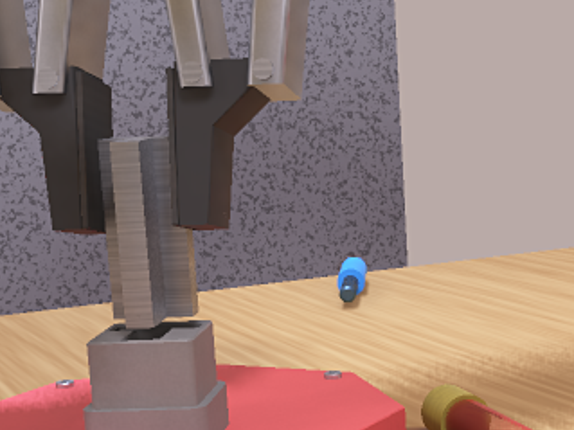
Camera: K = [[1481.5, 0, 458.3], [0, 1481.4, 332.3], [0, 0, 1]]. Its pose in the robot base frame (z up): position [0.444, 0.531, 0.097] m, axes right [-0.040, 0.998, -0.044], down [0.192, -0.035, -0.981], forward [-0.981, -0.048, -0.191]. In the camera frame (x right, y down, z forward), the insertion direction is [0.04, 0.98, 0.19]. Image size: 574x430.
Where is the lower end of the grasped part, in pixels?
(149, 320)
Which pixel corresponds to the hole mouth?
(151, 330)
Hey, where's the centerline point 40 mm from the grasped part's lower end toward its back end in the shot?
(134, 140)
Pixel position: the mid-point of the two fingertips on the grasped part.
(143, 229)
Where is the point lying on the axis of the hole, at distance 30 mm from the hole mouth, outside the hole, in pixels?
(139, 196)
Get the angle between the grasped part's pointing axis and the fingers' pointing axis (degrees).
10 degrees
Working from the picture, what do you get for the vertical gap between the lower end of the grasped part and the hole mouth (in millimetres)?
2.2 mm
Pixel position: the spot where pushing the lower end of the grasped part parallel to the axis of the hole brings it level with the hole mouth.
(150, 330)
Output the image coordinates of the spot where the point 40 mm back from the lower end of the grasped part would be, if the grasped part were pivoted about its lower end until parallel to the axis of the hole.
(134, 140)
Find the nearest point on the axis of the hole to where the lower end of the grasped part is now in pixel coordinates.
(150, 321)
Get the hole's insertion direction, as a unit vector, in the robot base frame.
[0.00, 0.00, -1.00]
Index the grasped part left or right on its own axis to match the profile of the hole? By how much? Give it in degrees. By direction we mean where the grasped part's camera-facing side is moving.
0 degrees
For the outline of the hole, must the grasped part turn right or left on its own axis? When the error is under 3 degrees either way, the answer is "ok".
ok
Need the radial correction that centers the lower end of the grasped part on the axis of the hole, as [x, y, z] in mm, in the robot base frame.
[0.6, 0.3, 0.0]
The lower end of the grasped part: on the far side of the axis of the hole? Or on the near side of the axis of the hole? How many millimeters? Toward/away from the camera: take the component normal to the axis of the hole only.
Unclear from this view: probably between 6.0 mm to the near side and 4.0 mm to the far side. A closer look or another angle would help.
